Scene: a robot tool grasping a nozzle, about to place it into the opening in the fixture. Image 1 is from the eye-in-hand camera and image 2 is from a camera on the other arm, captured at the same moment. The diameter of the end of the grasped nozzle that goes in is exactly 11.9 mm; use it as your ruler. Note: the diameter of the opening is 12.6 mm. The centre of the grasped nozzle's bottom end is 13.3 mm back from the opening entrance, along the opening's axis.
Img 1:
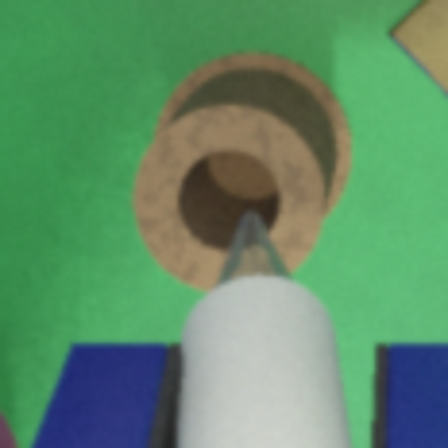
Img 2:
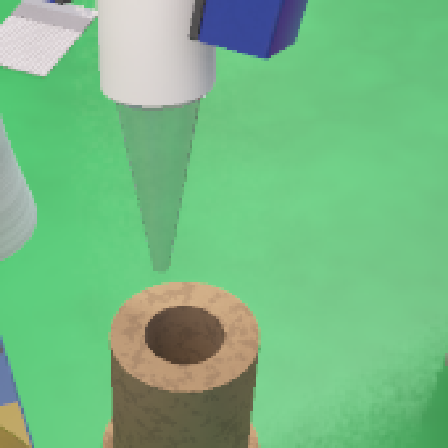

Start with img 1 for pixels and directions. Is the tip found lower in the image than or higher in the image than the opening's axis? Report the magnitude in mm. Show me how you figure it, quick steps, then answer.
Tip at x=250, y=222, opening at x=229, y=200
Gap along the axis ≈ 13.3 mm
Pushed straight in, it lands at x=261, y=195
Its miss has a component of 5.3 px up in the image
Scale that way ≈ 8.11 px/mm
Offset = 5.3 / 8.11 = 0.7 mm
So: 0.7 mm higher
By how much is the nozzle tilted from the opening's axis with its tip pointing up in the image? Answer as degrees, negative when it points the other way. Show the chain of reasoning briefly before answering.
Tip at x=250, y=222
30 mm back along its center line: x=258, y=351
If it were straight, that would be at x=220, y=298
The difference has a component of 55.9 px down in the image
At about 10.04 px/mm, that's 55.9 / 10.04 = 5.6 mm
Its rear end leans asin(5.6 / 30) = 11° that way, so its tip points up in the image
So: 11
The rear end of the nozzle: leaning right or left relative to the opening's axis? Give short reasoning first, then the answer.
Tip at x=250, y=222
30 mm back along its center line: x=258, y=351
If it were straight, that would be at x=220, y=298
The difference has a component of 37.1 px right
At about 10.24 px/mm, that's 37.1 / 10.24 = 3.6 mm
Its rear end leans asin(3.6 / 30) = 7° that way, so its tip points left
So: right
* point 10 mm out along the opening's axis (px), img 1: x=219, y=221
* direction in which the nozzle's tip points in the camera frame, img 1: [-0.12, -0.30, 0.95]
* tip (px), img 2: x=160, y=268
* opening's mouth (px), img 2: x=184, y=334
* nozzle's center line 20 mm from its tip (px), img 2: x=158, y=144
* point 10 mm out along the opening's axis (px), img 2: x=186, y=289
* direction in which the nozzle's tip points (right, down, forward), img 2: [0.07, 0.79, 0.61]
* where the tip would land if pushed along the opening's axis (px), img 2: x=160, y=328
